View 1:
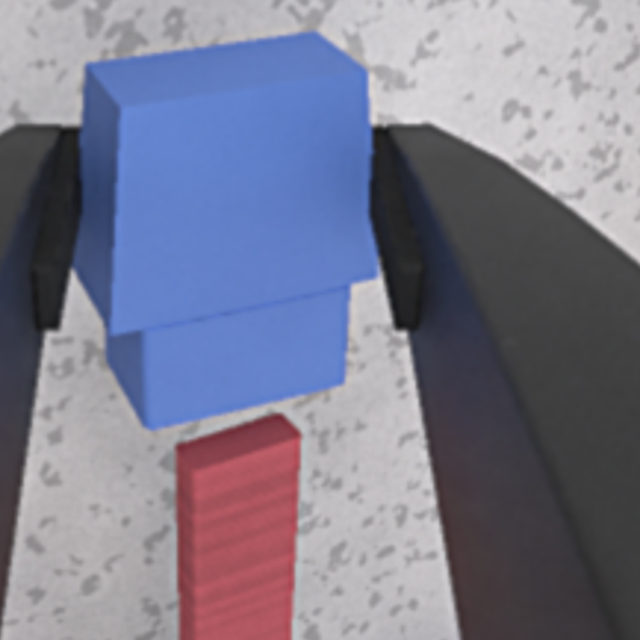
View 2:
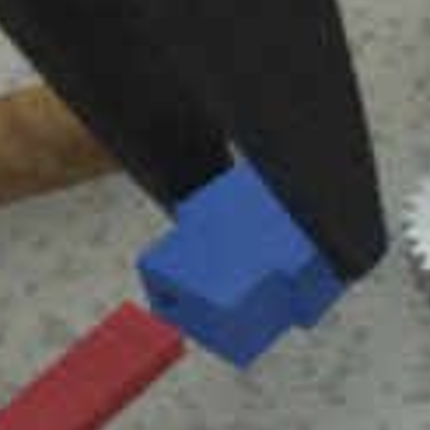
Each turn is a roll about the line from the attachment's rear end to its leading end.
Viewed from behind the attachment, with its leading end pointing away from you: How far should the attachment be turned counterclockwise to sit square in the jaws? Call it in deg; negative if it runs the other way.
-21.3
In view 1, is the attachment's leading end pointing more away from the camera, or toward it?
Away
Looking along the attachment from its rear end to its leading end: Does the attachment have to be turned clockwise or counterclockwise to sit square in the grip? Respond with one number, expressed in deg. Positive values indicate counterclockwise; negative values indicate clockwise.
-21.3
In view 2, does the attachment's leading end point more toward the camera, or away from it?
Toward
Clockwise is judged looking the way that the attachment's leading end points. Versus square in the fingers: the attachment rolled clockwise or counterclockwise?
Counterclockwise
